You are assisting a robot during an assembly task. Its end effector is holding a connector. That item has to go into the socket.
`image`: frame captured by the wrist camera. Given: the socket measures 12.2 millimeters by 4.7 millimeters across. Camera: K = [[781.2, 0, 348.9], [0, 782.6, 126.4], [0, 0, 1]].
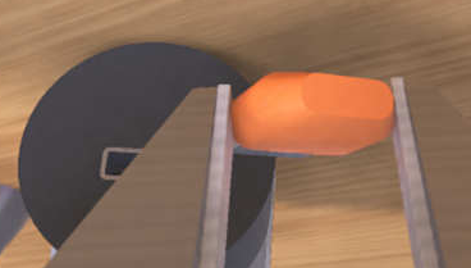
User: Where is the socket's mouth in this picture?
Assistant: (139, 165)
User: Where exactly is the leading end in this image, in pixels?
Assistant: (265, 141)
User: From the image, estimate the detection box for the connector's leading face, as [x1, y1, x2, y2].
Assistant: [226, 123, 302, 158]
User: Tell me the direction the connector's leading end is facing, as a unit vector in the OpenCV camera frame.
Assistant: [-0.42, 0.19, 0.89]
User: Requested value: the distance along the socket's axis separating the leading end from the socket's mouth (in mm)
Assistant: 30.9 mm
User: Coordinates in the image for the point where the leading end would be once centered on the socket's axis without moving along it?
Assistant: (113, 96)
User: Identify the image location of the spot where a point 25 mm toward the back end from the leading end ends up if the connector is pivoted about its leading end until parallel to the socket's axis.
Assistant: (269, 66)
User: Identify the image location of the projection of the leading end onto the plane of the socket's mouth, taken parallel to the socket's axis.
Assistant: (262, 200)
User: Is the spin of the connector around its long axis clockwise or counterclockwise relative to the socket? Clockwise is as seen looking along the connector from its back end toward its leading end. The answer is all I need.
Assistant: Counterclockwise
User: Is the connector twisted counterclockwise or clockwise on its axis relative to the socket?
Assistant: Counterclockwise
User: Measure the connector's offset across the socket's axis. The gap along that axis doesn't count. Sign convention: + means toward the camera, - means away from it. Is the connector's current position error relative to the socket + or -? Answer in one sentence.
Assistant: The error is +.
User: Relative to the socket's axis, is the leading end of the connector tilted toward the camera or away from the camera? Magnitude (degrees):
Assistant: Away, 13 degrees
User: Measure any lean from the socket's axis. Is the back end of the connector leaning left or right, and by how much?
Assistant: Right, 16°
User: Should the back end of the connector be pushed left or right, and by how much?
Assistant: Left, 16°
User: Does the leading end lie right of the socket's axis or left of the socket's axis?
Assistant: Right
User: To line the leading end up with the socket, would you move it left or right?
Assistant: Left
